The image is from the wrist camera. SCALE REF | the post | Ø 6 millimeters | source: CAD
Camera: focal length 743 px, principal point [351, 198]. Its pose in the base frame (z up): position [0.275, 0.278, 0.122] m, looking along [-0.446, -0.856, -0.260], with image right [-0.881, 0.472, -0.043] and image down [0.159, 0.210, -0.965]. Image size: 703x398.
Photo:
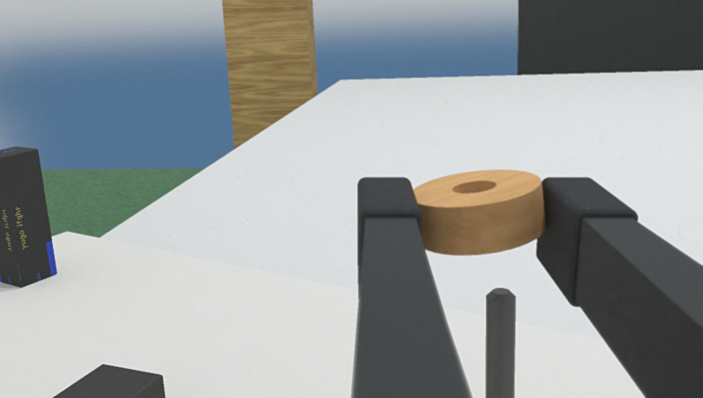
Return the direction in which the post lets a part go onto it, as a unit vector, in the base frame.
[0.00, 0.00, -1.00]

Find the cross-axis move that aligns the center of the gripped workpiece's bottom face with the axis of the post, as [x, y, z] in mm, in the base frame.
[-9.5, -5.4, 0.0]

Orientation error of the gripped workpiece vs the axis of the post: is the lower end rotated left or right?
Right

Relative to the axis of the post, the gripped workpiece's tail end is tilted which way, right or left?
Left

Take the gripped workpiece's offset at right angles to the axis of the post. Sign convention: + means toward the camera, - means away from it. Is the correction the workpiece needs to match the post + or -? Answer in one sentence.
The correction is -.

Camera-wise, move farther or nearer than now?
Farther

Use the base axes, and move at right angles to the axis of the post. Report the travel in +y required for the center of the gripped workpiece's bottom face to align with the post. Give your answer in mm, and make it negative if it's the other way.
-5.4

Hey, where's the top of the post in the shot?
[501, 291]

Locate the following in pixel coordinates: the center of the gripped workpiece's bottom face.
[479, 233]

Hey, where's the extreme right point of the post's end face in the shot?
[510, 291]

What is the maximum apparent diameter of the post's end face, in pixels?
18 px

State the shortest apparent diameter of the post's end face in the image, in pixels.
7 px

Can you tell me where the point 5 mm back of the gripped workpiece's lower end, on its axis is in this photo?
[476, 207]

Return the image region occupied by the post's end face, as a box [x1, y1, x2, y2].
[492, 287, 510, 294]

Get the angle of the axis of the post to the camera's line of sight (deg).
68°

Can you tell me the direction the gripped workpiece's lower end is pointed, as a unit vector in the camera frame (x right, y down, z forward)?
[0.16, 0.95, 0.26]

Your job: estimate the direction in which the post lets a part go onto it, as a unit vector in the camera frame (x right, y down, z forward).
[0.04, 0.96, 0.26]

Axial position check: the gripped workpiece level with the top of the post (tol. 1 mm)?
No

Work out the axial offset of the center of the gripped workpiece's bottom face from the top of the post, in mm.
15.4 mm

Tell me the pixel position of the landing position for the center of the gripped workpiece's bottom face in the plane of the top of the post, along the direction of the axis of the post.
[479, 310]
